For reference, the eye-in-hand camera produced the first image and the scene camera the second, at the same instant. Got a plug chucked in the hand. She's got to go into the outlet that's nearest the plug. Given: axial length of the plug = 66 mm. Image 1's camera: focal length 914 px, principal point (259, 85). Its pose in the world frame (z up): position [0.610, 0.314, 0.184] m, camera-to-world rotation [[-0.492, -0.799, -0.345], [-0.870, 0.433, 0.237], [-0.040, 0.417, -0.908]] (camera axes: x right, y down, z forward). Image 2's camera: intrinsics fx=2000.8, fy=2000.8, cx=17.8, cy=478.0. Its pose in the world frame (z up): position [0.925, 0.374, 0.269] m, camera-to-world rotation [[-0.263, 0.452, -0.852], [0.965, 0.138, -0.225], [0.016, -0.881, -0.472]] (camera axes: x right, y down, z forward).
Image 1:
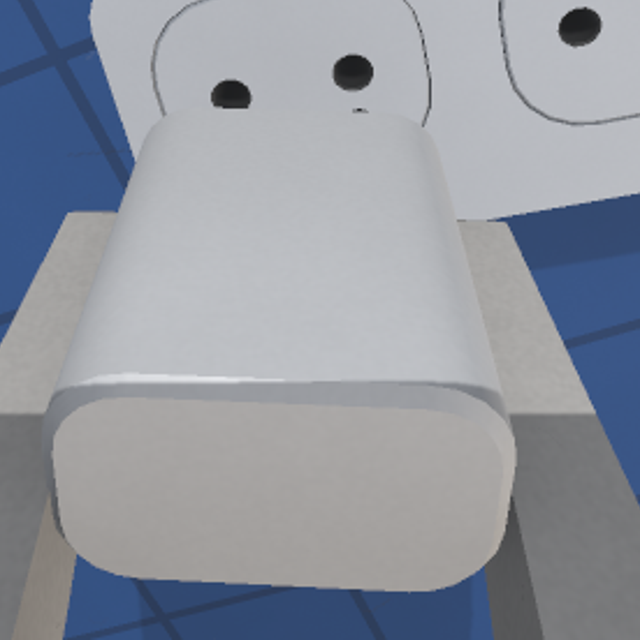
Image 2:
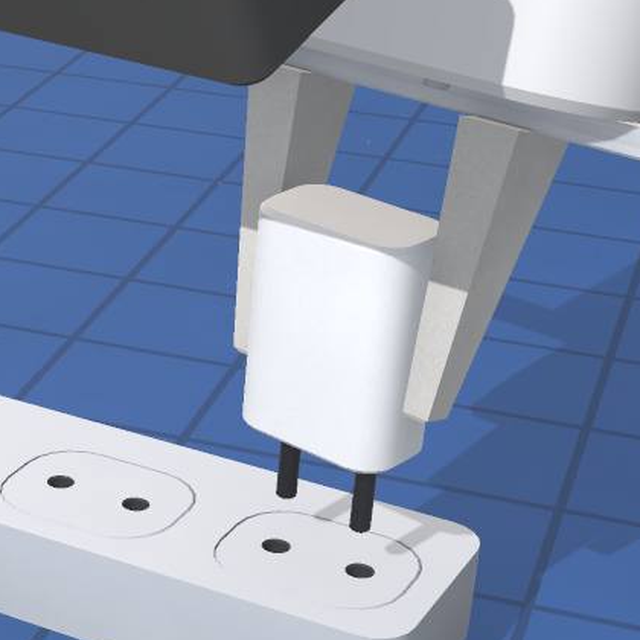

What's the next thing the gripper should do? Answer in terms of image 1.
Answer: Roll the plug 14° counterclockwise, as seen from its back end. Then guide it straight in.
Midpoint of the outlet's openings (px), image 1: (291, 85)
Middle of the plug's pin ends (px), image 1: (291, 119)
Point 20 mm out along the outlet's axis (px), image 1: (290, 148)
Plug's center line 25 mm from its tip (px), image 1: (287, 214)
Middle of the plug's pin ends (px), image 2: (322, 511)
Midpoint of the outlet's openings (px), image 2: (317, 558)
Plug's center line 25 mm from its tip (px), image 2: (333, 404)
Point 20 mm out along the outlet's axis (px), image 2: (326, 473)
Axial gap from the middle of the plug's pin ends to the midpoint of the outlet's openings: 1.09 cm
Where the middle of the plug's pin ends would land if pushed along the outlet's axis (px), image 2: (317, 557)
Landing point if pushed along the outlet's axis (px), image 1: (292, 87)
